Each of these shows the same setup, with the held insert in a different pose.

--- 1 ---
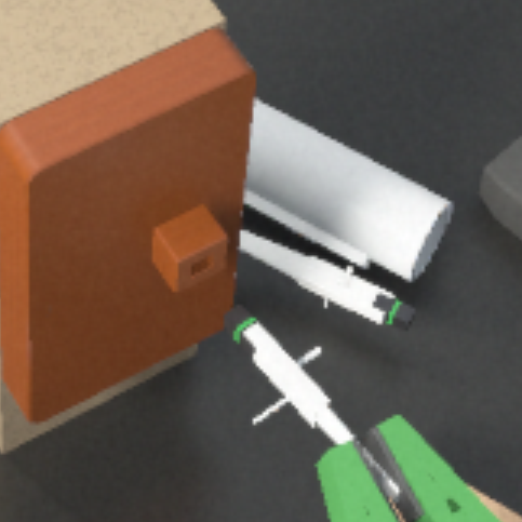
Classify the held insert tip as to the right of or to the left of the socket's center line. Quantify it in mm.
0.7 mm left
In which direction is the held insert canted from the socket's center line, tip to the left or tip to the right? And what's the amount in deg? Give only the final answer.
7° left
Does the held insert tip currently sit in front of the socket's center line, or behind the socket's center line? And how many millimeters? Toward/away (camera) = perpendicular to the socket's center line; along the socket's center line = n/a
0.9 mm in front
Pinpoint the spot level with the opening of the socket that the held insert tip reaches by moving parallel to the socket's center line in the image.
(197, 266)
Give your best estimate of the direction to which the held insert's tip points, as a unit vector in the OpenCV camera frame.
[-0.63, -0.58, 0.51]
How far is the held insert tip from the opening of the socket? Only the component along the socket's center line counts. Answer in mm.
11.0 mm

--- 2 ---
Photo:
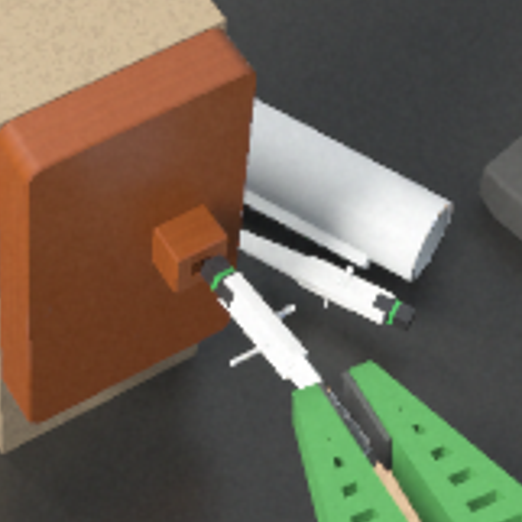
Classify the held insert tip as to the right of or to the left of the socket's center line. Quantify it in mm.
1.4 mm right
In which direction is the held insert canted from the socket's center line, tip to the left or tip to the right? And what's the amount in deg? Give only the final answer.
5° left
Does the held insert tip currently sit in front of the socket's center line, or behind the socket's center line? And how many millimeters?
1.8 mm in front
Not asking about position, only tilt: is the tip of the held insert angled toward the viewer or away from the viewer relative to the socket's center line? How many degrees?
4° toward
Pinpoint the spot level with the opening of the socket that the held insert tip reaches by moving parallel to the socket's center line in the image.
(205, 257)
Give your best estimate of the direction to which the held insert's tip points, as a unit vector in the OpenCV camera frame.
[-0.61, -0.63, 0.48]
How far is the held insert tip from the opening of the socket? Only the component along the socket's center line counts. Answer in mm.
1.4 mm
